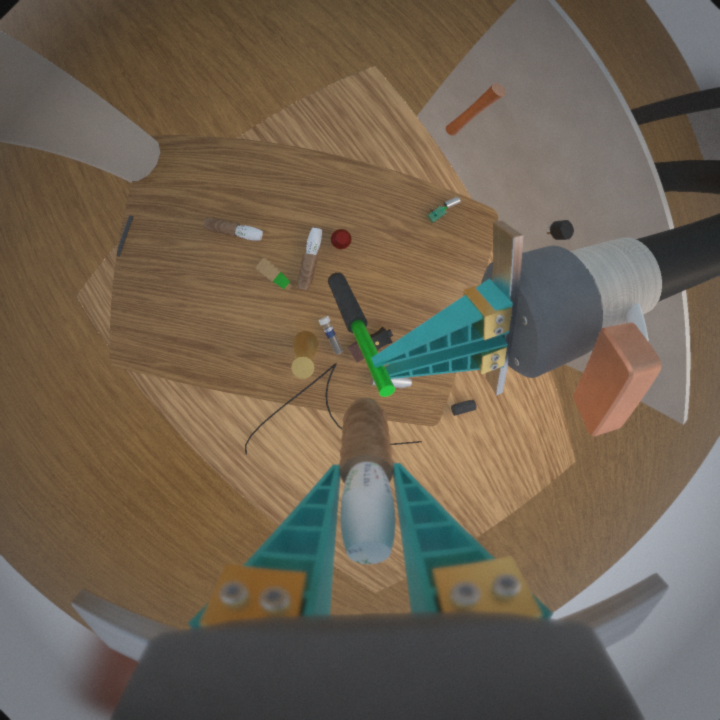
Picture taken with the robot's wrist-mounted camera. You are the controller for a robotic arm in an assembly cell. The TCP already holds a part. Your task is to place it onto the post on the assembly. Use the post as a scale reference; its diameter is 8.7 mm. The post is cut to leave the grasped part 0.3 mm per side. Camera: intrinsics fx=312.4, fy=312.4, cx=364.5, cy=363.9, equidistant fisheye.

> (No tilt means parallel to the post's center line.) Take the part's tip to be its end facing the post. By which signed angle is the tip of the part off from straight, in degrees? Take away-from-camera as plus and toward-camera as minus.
+27°
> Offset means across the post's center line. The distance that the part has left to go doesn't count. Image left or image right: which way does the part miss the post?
Image left
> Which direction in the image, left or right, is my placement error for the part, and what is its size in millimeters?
Left, 14 mm
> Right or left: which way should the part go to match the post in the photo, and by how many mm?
Right, 14 mm
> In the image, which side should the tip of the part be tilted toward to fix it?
Left
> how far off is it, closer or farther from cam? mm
closer, 6 mm
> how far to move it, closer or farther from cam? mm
farther, 6 mm
